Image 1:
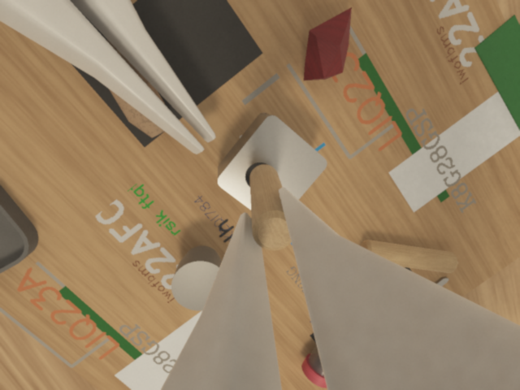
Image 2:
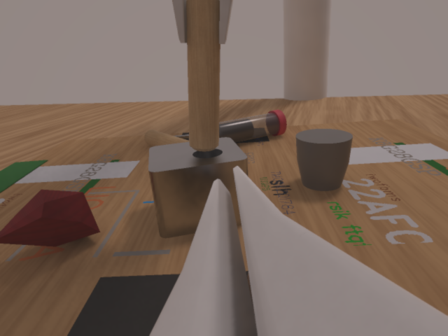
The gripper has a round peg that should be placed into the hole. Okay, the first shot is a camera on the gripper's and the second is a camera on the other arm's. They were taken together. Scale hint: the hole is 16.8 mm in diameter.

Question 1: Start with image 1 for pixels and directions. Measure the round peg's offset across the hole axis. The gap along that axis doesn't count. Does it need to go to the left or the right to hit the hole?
left
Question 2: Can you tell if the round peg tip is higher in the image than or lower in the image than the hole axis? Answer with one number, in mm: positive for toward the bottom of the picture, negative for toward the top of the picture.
-0.1
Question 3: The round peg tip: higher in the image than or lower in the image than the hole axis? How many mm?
0.1 mm higher
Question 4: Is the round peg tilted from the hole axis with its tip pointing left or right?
right
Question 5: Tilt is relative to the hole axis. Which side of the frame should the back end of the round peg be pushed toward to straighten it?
Right
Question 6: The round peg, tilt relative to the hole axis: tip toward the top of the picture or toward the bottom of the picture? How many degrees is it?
3° up
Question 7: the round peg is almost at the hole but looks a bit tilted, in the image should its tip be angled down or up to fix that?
its tip should be angled down.
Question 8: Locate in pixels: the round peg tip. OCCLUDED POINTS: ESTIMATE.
[264, 177]
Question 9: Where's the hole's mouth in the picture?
[259, 176]
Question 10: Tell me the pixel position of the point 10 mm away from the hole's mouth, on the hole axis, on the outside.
[261, 180]
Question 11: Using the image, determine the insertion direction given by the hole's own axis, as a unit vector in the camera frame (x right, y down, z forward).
[-0.12, -0.27, 0.95]
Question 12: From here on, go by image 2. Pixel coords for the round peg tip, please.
[204, 147]
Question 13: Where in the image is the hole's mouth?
[207, 153]
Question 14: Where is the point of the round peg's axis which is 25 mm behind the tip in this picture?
[203, 102]
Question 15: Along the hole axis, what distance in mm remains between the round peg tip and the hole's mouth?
2.8 mm
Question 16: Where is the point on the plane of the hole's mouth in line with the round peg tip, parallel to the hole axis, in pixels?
[204, 152]
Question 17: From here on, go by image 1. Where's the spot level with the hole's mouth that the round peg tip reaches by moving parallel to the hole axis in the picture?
[263, 176]
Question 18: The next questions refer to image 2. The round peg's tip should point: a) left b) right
b
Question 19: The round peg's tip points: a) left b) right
a
